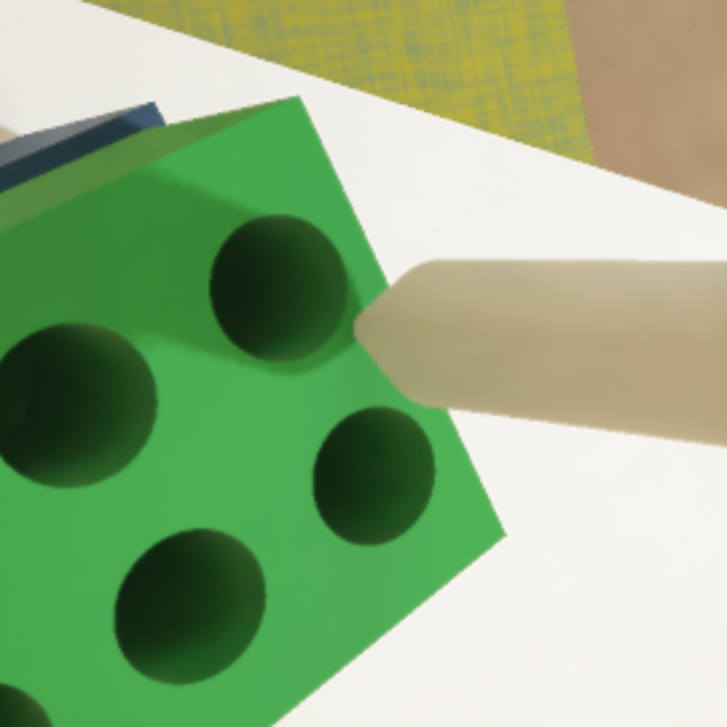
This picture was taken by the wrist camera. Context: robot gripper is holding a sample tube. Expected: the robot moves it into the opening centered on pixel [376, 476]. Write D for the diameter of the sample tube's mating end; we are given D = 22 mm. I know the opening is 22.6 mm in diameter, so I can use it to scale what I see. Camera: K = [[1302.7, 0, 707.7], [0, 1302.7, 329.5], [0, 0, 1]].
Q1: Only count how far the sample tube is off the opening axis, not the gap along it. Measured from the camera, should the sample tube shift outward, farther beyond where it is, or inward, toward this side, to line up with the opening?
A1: Outward
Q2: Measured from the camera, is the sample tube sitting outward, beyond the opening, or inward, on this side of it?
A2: Inward
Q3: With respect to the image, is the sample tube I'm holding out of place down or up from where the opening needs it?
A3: up
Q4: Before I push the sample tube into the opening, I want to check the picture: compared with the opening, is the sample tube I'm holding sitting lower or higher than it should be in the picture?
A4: higher
